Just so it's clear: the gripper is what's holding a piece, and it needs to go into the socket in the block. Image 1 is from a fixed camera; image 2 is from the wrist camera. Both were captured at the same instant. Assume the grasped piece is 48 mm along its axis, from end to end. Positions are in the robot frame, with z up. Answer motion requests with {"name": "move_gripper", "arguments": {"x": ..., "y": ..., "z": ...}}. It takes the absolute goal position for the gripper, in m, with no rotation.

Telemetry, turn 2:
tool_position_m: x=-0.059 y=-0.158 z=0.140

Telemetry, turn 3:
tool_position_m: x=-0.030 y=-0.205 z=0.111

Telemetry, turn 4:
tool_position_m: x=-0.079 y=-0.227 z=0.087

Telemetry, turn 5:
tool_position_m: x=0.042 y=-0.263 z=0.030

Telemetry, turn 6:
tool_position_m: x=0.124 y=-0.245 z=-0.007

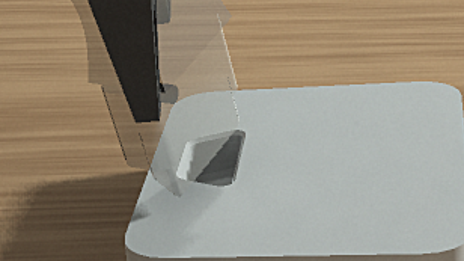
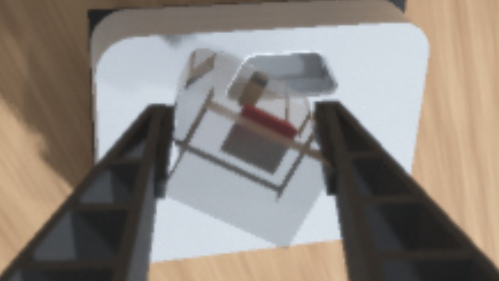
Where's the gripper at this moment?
x=0.124 y=-0.245 z=-0.007
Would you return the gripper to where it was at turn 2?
{"name": "move_gripper", "arguments": {"x": -0.059, "y": -0.158, "z": 0.140}}
